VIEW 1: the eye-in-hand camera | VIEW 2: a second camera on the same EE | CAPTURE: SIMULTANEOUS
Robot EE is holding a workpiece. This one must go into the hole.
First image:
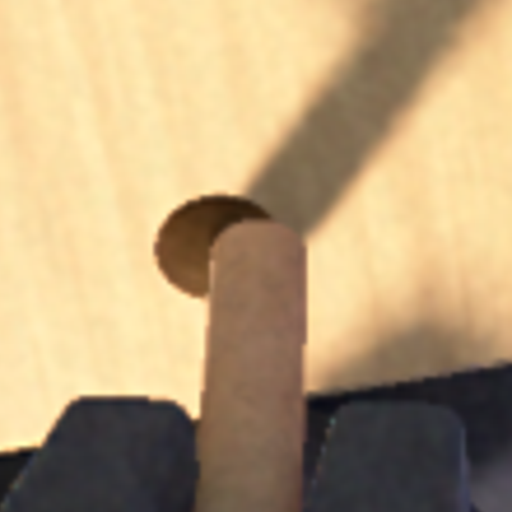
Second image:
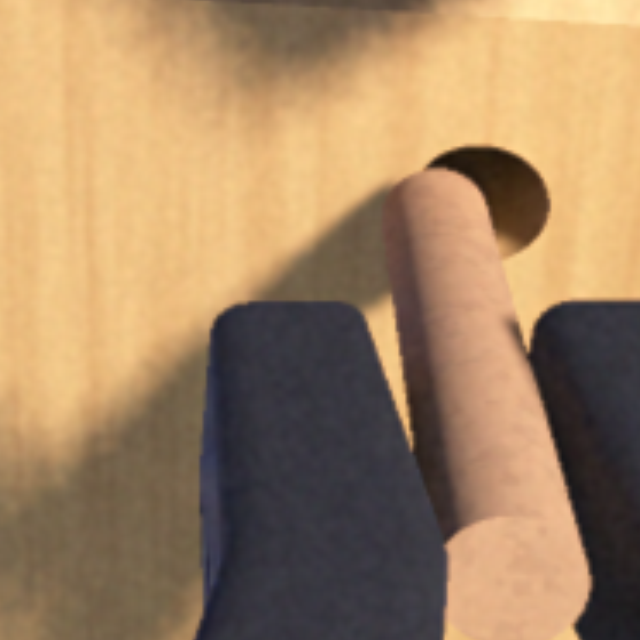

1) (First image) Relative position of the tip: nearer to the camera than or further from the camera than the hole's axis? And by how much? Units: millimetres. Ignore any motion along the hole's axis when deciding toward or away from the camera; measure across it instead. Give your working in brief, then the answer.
The first image: tip at (259, 257), hole at (218, 247)
The second image: tip at (434, 217), hole at (479, 204)
Let g be the gap along the axis, d the offset away from the first image's camera, and s the offset to the right in the first image
s ≈ 3.0 mm
In the first image it looks 0.9 mm out along the axis: 0.52 g + 0.85 d - 0.01 s = 0.9
In the second image it looks 1.0 mm out along the axis: 0.49 g - 0.86 d - 0.13 s = 1.0
Solving: g = 2.3 mm, d = -0.3 mm
Answer: 0.3 mm nearer
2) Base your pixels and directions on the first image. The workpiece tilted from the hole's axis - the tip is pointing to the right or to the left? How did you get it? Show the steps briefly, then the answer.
Tip at (259, 257)
20 mm back along its center line: (250, 445)
If it were straight, that would be at (273, 411)
The difference has a component of 25.5 px to the left
At about 14.86 px/mm, that's 25.5 / 14.86 = 1.7 mm
Its tail end leans asin(1.7 / 20) = 5° that way, so its tip points to the right
Answer: Right
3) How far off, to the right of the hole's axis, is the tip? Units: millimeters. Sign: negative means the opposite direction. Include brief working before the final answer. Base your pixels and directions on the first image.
Tip at (259, 257), hole at (218, 247)
Gap along the axis ≈ 2.3 mm
Pushed straight in, it lands at (258, 241)
Its miss has a component of 40.3 px to the right
Scale that way ≈ 13.44 px/mm
Offset = 40.3 / 13.44 = 3.0 mm
Answer: +3.0
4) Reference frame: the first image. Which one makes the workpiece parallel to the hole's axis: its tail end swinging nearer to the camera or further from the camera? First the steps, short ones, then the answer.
If it were straight, the workpiece would be seen about 32° from end-on
It's seen about 40° from end-on
Its tail end leans 40 - 32 = 8° further from the camera, so its tip points nearer to the camera
Answer: Nearer
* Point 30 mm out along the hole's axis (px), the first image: (233, 488)
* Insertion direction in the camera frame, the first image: [-0.20, -0.47, 0.86]
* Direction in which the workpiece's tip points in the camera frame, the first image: [-0.11, -0.60, 0.80]
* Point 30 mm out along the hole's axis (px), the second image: (474, 467)
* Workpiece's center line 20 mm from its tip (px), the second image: (461, 347)
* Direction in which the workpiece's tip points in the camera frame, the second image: [0.15, -0.32, 0.93]
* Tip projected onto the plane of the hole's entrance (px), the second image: (435, 201)
